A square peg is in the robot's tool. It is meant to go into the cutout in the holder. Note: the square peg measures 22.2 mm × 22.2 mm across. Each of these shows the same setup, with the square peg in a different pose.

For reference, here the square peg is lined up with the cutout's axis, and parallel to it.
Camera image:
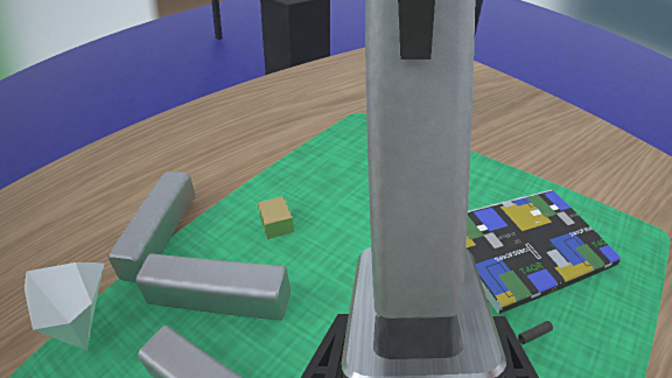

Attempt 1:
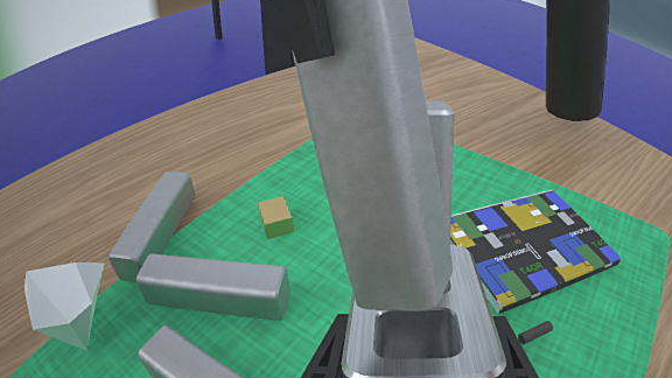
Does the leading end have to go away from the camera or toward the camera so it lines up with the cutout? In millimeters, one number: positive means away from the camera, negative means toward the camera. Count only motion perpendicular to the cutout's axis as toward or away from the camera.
0.2
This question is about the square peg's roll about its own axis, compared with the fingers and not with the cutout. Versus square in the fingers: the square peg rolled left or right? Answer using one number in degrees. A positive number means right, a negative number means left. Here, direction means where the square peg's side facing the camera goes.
5

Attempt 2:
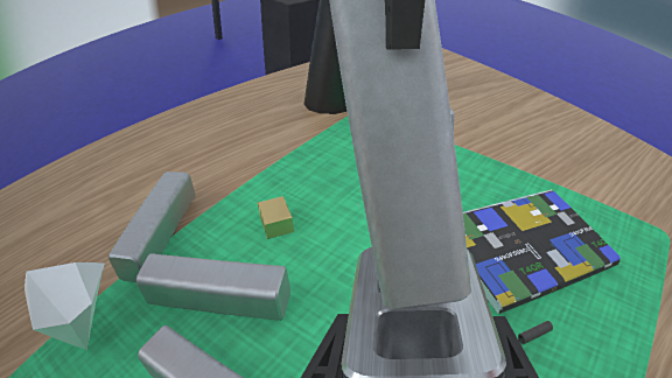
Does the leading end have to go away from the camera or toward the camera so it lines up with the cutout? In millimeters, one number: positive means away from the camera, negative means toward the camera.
-0.2
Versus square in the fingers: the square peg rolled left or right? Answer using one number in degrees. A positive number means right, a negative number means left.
-16

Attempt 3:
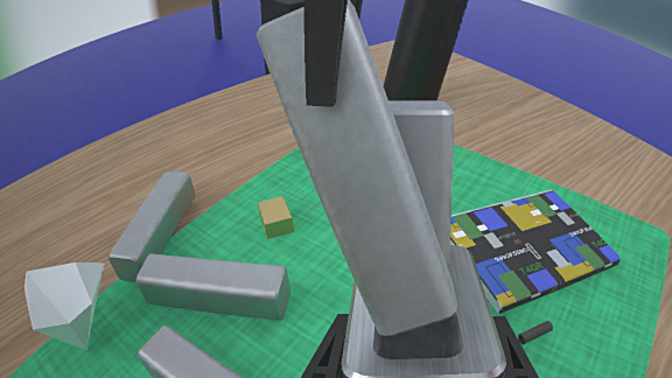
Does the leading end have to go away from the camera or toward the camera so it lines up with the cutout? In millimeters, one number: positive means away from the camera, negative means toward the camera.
-2.4
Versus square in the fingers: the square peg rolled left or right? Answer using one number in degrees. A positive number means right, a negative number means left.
1

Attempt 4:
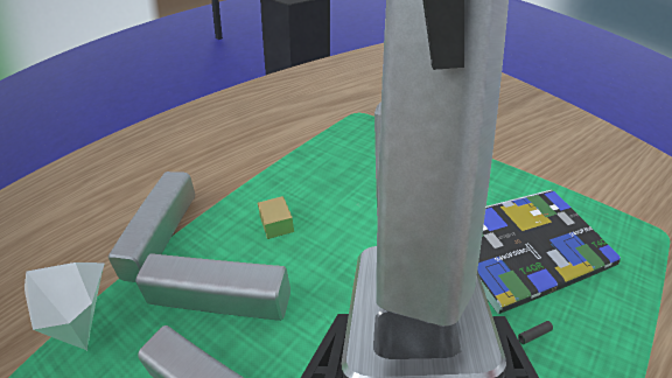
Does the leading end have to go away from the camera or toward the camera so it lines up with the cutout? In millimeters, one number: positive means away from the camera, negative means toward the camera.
0.0
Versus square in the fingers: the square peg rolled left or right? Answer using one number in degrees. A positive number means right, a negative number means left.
-24
